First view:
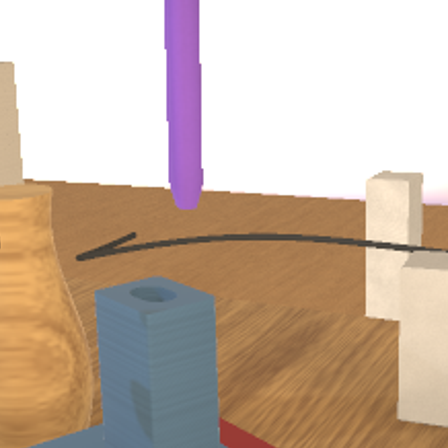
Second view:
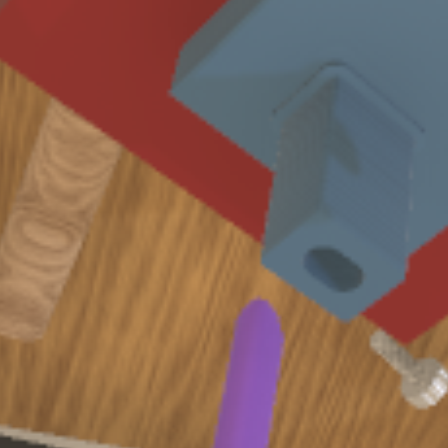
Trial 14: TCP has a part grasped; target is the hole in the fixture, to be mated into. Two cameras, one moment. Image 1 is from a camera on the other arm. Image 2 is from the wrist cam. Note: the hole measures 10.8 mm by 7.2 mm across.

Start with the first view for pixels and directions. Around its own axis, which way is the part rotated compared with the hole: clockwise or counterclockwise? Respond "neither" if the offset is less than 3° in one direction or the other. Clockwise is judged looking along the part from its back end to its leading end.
Clockwise
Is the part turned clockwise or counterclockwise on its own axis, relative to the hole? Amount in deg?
Clockwise, 22°
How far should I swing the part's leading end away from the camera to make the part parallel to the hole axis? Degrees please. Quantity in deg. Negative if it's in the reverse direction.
1
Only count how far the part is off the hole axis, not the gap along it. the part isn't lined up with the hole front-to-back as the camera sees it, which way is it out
forward, toward the camera
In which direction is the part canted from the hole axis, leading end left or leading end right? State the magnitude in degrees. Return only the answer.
Left, 1°
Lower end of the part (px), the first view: [186, 206]
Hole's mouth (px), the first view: [153, 293]
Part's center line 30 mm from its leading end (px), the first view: [182, 28]
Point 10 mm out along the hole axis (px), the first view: [150, 242]
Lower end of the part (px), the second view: [263, 310]
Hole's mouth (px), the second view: [333, 269]
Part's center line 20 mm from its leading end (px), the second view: [246, 412]
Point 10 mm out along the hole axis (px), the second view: [328, 312]
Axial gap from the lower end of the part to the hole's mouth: 18.6 mm
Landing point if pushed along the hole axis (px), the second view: [276, 228]
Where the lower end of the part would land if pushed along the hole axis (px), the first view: [190, 308]
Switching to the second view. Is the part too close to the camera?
Yes.
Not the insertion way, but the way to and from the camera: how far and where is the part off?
6.7 mm too close to the camera
